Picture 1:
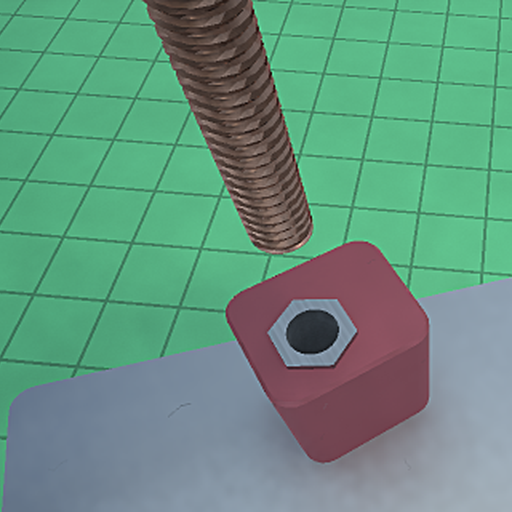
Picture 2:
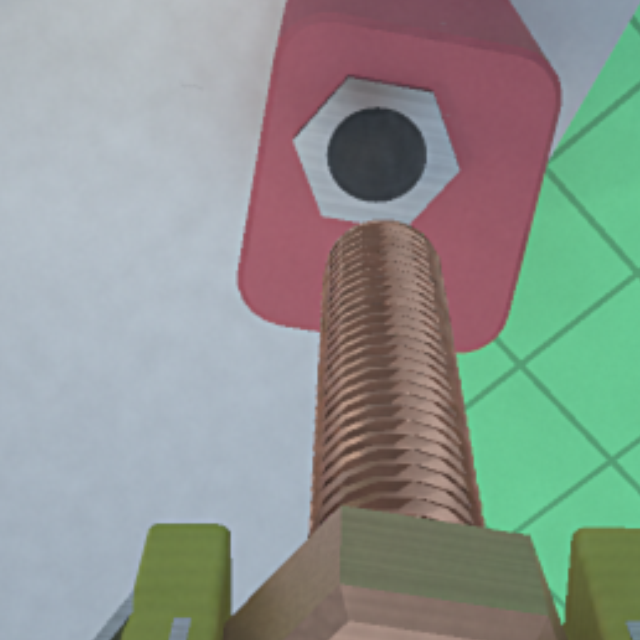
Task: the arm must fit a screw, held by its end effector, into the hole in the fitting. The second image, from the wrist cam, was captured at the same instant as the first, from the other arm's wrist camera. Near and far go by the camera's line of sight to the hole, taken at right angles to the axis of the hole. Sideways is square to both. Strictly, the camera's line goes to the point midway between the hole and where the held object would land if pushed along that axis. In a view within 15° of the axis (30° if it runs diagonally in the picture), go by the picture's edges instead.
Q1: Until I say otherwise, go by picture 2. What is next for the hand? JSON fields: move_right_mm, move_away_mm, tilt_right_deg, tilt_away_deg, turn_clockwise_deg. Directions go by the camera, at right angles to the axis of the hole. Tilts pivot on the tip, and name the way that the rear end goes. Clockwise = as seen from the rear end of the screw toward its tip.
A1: {"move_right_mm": 0.6, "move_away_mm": -2.1, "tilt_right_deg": 0, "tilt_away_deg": 0, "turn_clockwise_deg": 0}
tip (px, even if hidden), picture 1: (281, 230)
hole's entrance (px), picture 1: (312, 331)
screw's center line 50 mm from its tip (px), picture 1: (223, 68)
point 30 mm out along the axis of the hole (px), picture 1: (295, 286)
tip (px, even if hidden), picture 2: (382, 271)
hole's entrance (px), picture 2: (376, 155)
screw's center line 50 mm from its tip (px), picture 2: (390, 422)
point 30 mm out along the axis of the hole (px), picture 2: (380, 205)
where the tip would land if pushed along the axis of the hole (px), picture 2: (374, 165)
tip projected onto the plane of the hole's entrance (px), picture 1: (317, 329)
